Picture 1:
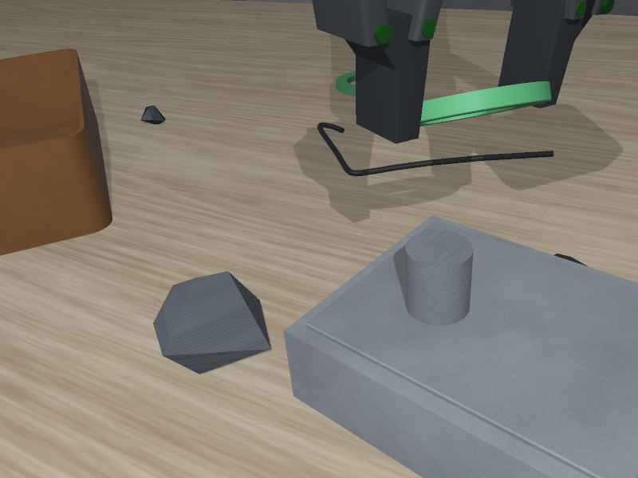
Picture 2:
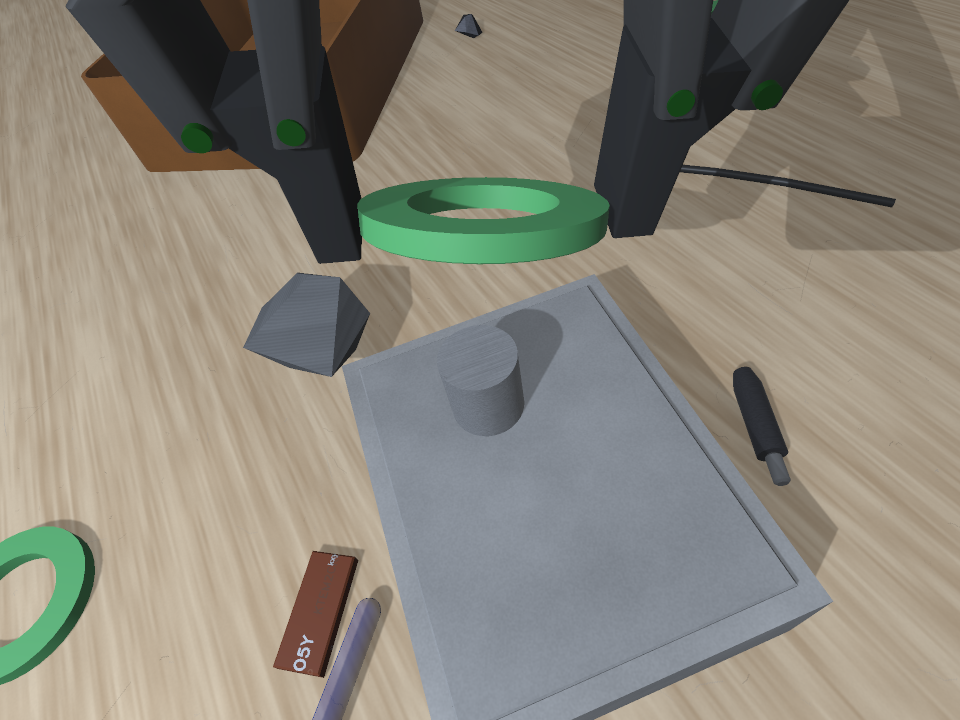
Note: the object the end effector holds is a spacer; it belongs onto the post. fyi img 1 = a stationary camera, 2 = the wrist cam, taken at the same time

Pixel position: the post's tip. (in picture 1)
(439, 247)
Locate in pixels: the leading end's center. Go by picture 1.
(462, 116)
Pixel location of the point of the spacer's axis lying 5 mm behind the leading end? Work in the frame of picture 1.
(460, 101)
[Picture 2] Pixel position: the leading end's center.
(483, 225)
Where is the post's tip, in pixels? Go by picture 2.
(476, 356)
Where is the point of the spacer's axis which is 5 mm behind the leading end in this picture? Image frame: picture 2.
(483, 203)
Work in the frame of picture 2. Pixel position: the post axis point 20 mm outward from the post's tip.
(466, 311)
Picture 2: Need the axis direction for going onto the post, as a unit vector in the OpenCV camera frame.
[0.14, 0.59, 0.79]
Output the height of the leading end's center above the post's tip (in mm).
48.0 mm
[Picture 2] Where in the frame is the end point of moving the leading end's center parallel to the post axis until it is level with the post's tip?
(504, 353)
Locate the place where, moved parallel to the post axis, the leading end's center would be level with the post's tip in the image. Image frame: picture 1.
(457, 240)
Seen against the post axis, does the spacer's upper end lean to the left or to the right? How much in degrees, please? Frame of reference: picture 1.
left, 10°
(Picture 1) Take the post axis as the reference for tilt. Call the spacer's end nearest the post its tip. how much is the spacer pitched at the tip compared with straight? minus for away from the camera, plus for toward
+24°
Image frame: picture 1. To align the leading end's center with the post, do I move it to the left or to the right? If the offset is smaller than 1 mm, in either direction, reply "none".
left
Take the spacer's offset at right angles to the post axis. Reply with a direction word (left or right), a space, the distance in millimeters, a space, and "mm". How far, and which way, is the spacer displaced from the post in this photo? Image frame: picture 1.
right 6.3 mm
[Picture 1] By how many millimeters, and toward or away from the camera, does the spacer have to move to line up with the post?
5.3 mm toward the camera.
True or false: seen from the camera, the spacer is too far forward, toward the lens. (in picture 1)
False
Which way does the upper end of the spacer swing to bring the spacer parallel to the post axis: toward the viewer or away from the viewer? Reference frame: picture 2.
toward
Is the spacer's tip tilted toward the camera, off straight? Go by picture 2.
Yes.
